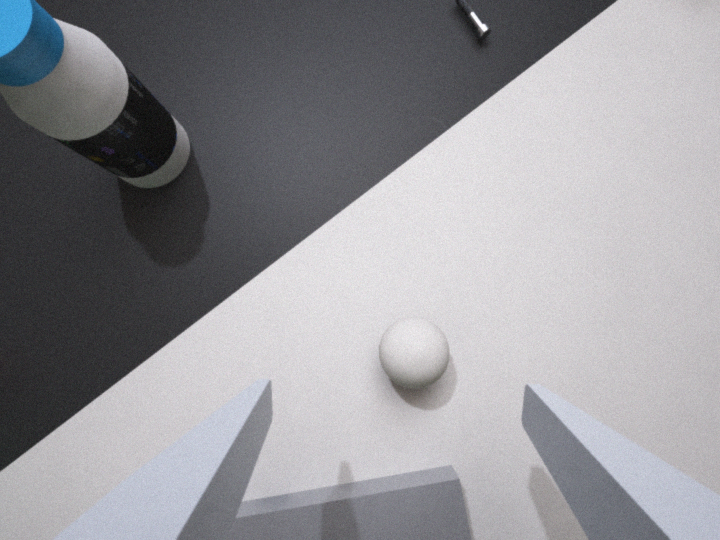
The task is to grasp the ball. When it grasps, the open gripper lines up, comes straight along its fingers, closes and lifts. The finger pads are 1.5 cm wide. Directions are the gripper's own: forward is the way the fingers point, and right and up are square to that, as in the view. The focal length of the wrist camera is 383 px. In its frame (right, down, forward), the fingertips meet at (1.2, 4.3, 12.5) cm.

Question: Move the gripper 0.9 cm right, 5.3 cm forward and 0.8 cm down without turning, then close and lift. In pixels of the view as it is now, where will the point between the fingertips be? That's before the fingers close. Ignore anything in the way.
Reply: (406, 354)

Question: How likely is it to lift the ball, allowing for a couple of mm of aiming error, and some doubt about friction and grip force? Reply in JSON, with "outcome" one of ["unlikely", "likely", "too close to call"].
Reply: {"outcome": "likely"}

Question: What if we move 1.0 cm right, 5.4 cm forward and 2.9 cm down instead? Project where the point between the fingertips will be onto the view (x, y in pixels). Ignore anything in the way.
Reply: (407, 394)

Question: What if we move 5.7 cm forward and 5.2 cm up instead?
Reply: (390, 224)

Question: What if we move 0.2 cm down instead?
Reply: (396, 406)

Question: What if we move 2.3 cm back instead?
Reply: (403, 448)
